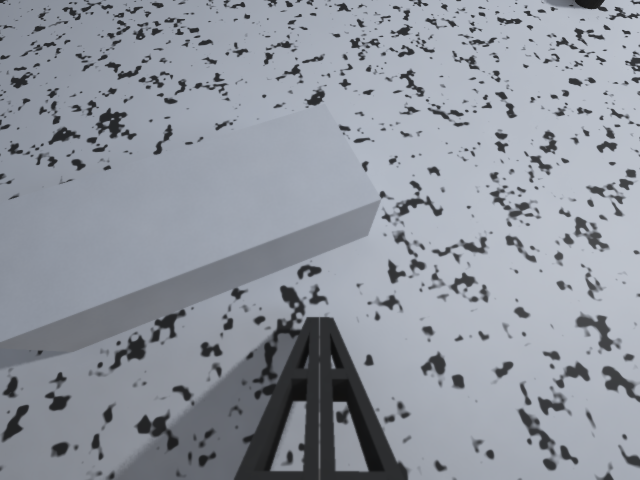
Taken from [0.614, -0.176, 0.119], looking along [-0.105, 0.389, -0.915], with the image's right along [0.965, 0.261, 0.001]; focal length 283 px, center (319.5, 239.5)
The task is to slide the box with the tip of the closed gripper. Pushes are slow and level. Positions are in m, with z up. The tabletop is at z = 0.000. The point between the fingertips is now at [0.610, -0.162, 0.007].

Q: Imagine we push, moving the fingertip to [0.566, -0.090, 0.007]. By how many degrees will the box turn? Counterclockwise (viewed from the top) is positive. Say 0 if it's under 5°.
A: 41

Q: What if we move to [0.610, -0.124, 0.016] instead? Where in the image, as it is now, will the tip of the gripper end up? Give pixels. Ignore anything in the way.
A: [344, 226]
